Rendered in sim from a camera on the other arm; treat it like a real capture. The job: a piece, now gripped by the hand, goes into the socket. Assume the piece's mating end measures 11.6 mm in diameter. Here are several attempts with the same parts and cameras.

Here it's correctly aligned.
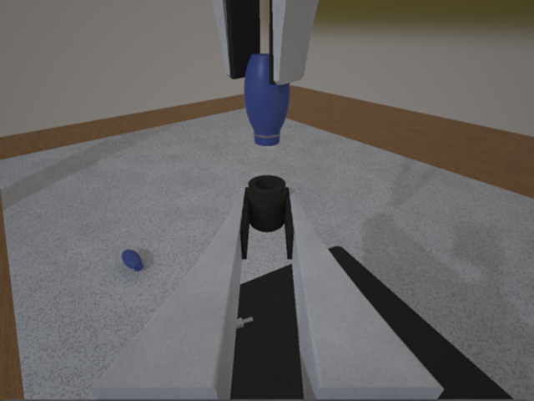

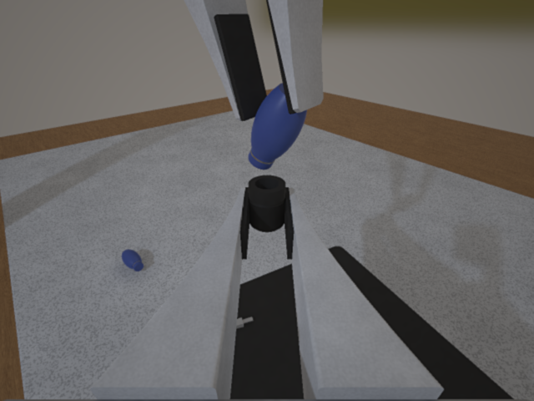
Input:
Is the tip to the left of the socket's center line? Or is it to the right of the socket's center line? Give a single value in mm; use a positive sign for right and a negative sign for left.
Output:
-3
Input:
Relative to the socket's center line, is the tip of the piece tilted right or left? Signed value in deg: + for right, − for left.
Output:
-21.6

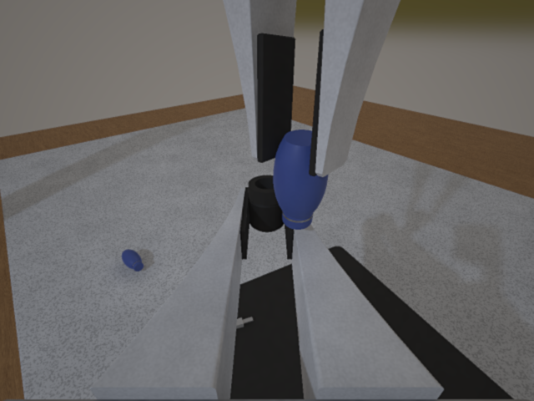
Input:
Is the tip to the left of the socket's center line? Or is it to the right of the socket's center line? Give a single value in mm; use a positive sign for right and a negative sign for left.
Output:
+14
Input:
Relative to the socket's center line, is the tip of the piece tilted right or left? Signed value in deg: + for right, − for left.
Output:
+0.3

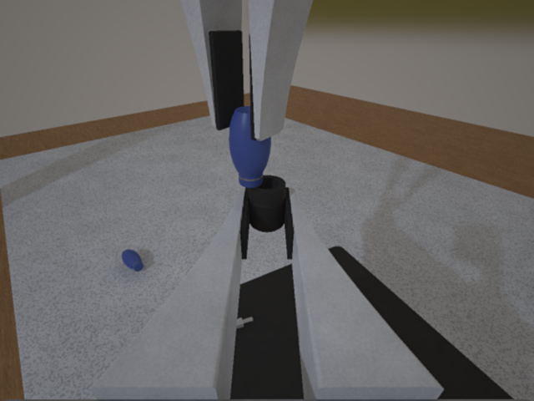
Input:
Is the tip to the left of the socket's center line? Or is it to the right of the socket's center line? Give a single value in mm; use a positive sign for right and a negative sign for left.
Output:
-8
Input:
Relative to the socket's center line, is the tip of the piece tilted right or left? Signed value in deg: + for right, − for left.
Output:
-0.8

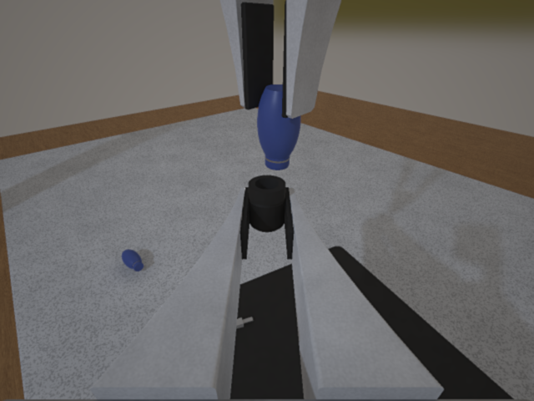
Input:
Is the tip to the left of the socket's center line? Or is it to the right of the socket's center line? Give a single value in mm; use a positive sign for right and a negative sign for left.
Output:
+5
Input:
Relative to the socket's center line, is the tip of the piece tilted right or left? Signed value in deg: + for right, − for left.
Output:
-1.2

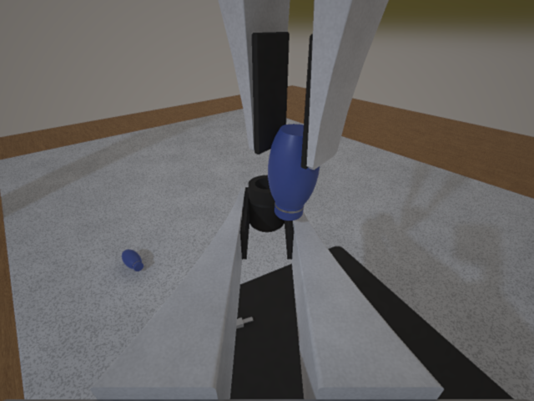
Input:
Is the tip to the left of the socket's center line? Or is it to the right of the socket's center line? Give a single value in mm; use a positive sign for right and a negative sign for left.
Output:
+10
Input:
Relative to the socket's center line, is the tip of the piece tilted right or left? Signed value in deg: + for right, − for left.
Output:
-2.8
